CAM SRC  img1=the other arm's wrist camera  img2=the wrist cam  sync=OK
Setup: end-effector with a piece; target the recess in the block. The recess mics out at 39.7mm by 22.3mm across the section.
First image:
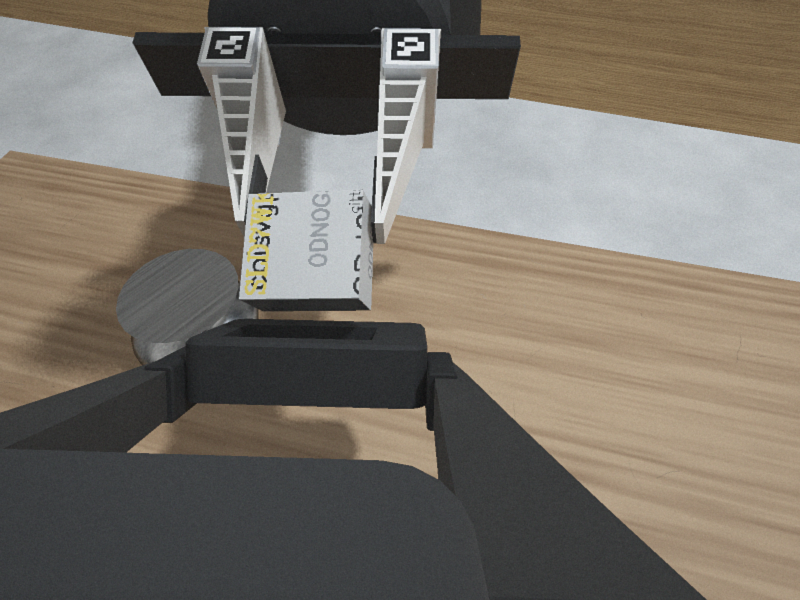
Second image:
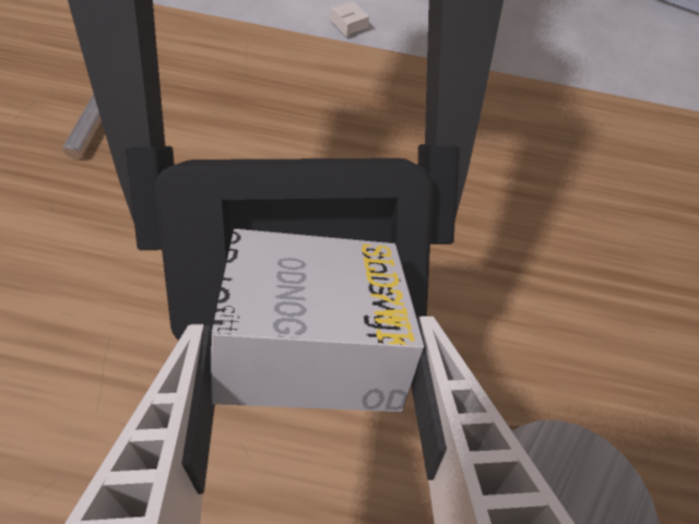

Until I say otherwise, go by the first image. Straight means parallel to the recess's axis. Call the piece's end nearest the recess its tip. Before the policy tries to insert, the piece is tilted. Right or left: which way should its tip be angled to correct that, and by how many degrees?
Right, 3 degrees
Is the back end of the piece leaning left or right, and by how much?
Right, 3°
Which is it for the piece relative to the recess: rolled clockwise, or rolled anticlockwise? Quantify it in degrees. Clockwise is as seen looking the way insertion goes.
Clockwise, 8 degrees
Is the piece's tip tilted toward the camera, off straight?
Yes.
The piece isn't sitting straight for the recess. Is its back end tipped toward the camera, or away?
Away
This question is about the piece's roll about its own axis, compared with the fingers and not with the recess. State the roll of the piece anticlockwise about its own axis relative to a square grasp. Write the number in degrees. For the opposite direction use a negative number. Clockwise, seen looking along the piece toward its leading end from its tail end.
-8
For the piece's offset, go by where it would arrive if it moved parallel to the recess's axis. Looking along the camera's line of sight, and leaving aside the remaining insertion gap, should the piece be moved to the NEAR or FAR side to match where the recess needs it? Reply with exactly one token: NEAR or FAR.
NEAR
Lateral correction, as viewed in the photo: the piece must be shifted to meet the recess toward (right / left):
Left
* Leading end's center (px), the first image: (307, 305)
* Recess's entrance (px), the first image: (305, 331)
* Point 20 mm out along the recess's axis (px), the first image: (305, 261)
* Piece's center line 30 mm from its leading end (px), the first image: (313, 207)
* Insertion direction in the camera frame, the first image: [-0.02, 1.00, 0.10]
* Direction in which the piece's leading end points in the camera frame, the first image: [-0.02, 0.98, -0.22]
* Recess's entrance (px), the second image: (311, 246)
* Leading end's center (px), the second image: (312, 267)
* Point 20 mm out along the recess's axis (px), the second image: (312, 272)
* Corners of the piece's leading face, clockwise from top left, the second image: (234, 228), (395, 243), (380, 302), (232, 291)
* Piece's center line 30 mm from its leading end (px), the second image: (314, 369)
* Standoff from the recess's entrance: 7.2 mm
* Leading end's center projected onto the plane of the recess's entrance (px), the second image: (312, 258)
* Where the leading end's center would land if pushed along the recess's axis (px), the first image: (307, 330)
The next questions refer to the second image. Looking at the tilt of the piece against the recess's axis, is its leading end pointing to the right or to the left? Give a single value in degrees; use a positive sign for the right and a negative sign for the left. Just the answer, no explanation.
-1
